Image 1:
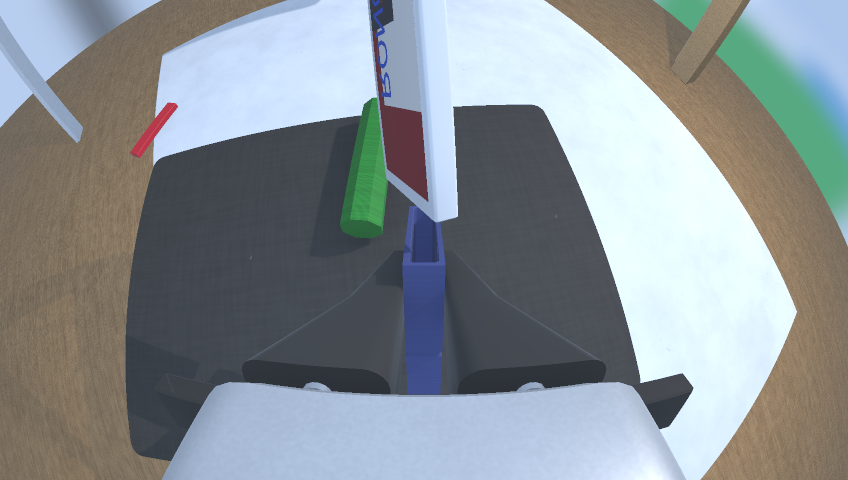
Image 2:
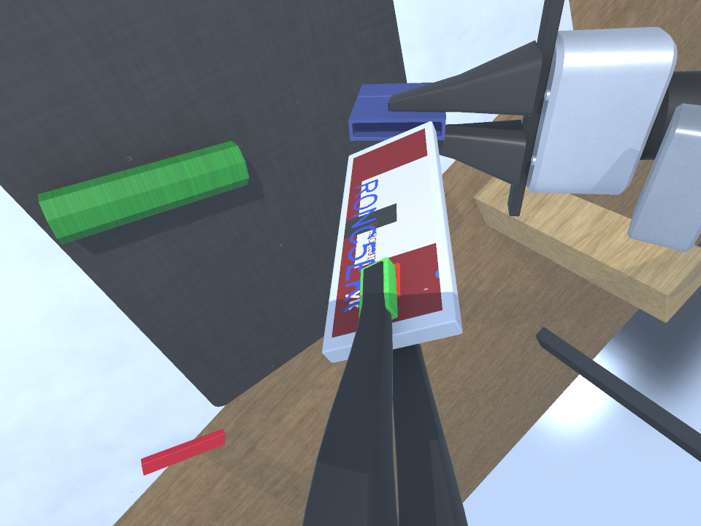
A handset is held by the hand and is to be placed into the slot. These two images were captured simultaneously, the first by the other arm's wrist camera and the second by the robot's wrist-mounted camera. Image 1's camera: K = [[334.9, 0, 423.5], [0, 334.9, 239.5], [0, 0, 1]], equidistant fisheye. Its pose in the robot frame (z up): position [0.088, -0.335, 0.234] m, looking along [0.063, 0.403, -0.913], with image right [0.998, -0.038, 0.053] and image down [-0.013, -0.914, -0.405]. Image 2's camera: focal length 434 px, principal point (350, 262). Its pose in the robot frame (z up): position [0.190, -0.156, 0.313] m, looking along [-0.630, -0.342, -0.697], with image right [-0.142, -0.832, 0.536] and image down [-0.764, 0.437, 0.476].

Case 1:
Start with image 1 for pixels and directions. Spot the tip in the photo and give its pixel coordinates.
(416, 194)
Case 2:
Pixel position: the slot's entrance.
(423, 229)
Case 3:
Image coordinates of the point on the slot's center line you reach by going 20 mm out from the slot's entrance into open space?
(423, 171)
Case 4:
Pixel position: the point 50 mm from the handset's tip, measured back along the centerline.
(402, 40)
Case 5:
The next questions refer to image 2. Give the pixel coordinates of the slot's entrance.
(396, 130)
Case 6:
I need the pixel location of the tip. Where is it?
(391, 144)
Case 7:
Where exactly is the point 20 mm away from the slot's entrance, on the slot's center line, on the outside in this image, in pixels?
(393, 147)
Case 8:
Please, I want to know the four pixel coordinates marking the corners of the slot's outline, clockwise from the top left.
(352, 123), (442, 122), (441, 136), (353, 137)
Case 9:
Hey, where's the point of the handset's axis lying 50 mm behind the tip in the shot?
(390, 204)
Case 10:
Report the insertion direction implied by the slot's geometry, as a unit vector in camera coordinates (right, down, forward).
[0.16, -0.66, 0.74]
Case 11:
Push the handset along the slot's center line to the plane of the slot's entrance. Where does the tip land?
(392, 134)
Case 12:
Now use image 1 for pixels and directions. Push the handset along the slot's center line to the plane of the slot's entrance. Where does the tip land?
(416, 227)
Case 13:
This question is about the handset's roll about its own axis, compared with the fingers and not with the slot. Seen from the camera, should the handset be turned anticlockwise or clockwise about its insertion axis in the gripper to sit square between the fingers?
Anticlockwise
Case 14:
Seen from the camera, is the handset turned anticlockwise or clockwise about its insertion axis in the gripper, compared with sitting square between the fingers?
Clockwise
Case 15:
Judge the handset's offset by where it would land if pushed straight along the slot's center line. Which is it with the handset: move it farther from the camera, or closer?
Move it closer to the camera, 2 mm.
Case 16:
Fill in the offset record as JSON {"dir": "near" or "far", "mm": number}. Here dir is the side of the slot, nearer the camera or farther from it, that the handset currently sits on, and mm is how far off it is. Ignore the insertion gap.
{"dir": "far", "mm": 2}
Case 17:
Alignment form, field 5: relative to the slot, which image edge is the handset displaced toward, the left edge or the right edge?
Left edge
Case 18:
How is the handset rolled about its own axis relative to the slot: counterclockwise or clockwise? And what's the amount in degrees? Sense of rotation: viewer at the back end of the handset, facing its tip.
Counterclockwise, 23°
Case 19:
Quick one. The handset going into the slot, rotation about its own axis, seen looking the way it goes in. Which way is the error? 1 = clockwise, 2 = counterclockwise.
2
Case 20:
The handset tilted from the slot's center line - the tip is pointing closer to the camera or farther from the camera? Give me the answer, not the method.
Farther
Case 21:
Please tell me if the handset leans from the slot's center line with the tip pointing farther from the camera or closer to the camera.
Farther
